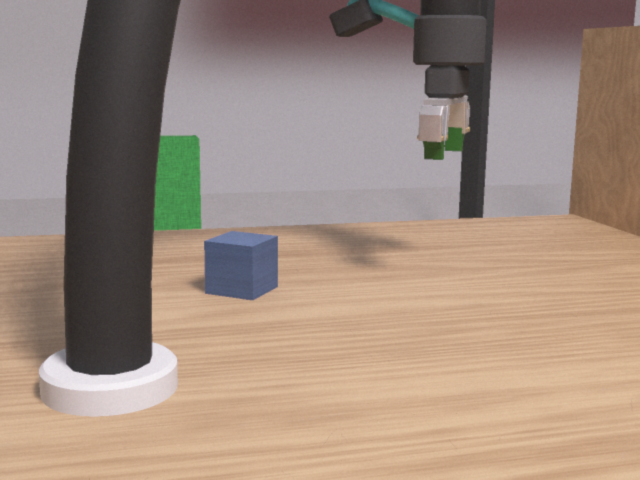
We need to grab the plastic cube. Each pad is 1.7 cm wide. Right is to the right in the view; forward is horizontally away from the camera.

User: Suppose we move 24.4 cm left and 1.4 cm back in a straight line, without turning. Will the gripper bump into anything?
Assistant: No.
